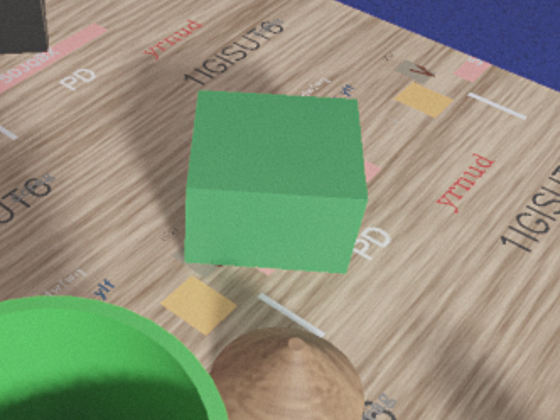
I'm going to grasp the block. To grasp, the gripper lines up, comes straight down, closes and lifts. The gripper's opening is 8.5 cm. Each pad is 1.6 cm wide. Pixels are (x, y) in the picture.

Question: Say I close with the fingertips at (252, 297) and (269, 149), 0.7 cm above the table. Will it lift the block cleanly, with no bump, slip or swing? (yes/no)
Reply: yes
